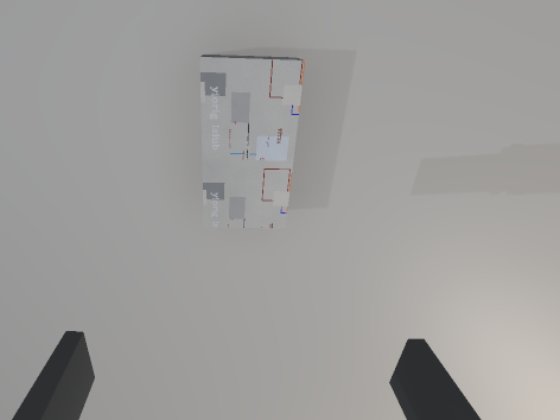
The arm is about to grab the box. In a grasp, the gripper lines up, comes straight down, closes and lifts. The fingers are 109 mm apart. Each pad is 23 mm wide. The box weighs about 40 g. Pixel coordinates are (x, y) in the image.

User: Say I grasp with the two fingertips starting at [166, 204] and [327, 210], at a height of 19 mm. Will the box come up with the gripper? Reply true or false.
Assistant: true
